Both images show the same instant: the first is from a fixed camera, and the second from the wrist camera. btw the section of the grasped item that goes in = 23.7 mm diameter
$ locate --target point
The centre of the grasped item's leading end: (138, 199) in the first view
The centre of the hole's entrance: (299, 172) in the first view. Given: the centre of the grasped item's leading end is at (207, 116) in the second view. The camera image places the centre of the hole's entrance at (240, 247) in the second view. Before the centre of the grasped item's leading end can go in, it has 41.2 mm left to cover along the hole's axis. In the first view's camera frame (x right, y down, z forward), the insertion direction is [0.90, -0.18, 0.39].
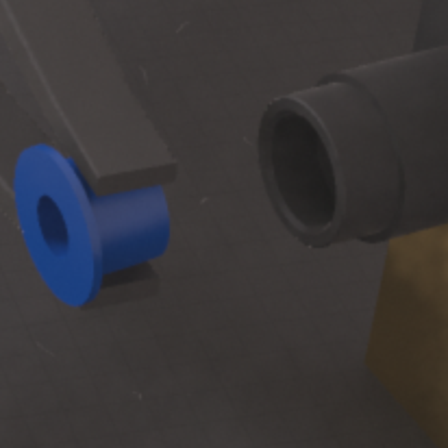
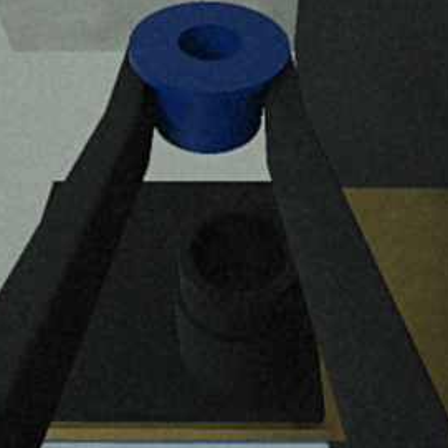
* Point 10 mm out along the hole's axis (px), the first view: (258, 183)
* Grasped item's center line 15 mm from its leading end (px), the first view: (72, 220)
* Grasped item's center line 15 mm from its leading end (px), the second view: (209, 59)
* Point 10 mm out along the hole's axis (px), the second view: (240, 222)
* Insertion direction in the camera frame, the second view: [0.01, 0.79, 0.61]
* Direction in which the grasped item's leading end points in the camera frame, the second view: [-0.05, 0.80, 0.60]
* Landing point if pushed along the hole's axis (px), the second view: (213, 236)
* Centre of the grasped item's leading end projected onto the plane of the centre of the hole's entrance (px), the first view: (313, 154)

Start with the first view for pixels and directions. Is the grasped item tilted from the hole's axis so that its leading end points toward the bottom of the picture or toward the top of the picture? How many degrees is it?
Up, 3°

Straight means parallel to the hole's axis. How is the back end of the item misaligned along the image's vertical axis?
Tilted down

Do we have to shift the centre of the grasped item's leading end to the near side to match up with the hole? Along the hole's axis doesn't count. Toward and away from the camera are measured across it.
No
